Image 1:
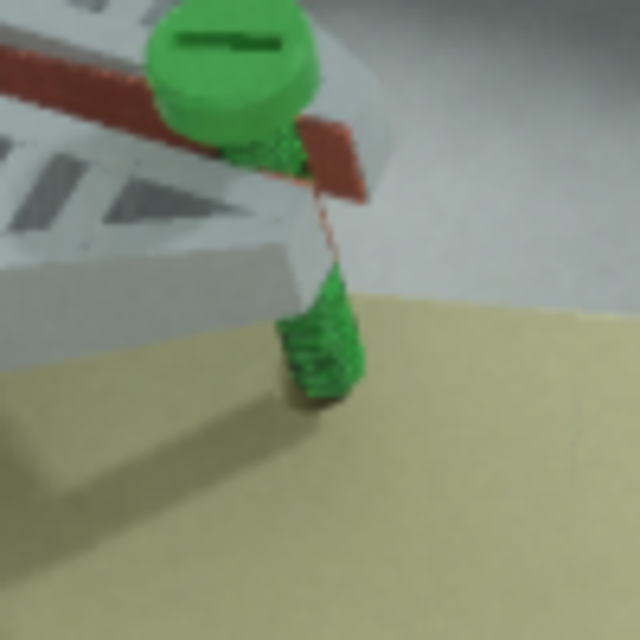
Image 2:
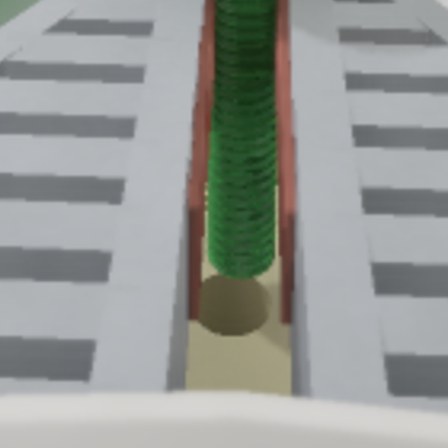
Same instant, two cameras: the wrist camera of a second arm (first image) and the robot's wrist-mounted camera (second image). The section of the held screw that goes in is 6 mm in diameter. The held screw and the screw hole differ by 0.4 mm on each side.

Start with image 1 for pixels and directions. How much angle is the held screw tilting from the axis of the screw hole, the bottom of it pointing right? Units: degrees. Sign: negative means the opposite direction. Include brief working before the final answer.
Bottom at (330, 369)
30 mm back along its center line: (251, 120)
If it were straight, that would be at (251, 120)
The difference has a component of 0.0 px left
At about 14.57 px/mm, that's 0.0 / 14.57 = 0.0 mm
Its tail end leans asin(0.0 / 30) = 0° that way
Final answer: 0
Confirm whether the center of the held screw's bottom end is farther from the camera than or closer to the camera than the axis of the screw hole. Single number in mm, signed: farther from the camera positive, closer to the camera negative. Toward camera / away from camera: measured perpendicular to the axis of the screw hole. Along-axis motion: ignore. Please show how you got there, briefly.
Image 1: bottom at (330, 369), screw hole at (315, 377)
Image 2: bottom at (241, 254), screw hole at (231, 303)
Let g be the gap along the axis, d the offset away from image 1's camera, and s the offset to the right in image 1
s ≈ 1.3 mm
In image 1 it looks 0.2 mm out along the axis: 0.61 g + 0.8 d = 0.2
In image 2 it looks 3.7 mm out along the axis: 0.7 g - 0.45 d + 0.56 s = 3.7
Solving: g = 3.0 mm, d = -2.0 mm
Final answer: -2.0
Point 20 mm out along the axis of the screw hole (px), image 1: (264, 221)
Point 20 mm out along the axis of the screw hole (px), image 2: (234, 103)
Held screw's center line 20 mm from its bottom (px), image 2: (245, 53)
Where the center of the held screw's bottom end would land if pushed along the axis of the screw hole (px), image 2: (240, 282)
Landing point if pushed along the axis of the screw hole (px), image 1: (337, 391)
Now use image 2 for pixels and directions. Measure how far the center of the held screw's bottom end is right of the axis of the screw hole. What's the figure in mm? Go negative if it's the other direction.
0.7
